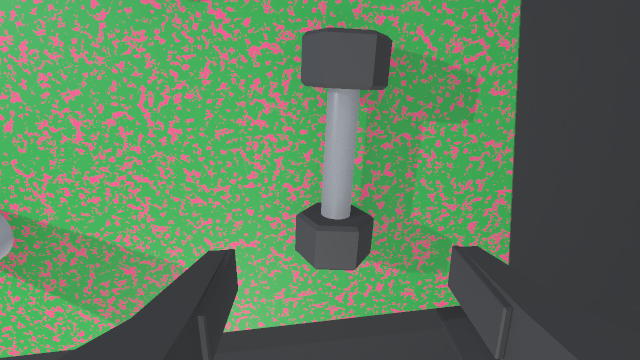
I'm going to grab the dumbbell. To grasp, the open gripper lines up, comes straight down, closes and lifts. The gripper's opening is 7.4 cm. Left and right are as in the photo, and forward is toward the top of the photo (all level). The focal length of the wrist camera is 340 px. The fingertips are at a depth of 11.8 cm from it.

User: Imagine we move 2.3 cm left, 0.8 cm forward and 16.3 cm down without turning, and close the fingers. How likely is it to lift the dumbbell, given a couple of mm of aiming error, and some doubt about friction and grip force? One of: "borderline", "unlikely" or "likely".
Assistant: unlikely

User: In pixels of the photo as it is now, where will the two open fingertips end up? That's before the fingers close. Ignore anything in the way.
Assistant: [250, 150] and [342, 149]

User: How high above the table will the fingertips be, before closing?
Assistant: 2.0 cm

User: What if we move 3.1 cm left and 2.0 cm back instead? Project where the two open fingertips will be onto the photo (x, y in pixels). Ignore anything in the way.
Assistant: [153, 318] and [358, 314]

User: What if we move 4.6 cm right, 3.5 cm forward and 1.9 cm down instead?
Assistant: [364, 157] and [561, 155]

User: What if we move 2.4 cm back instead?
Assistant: [240, 328] and [441, 324]

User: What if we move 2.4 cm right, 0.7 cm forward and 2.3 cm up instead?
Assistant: [304, 292] and [569, 287]

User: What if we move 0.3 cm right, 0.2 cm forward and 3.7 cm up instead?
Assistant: [215, 344] and [521, 338]

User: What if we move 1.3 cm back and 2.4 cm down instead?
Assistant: [250, 266] and [424, 263]

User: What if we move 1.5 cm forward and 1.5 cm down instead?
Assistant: [242, 212] and [437, 209]

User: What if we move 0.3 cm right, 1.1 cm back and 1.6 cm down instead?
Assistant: [255, 272] and [440, 268]
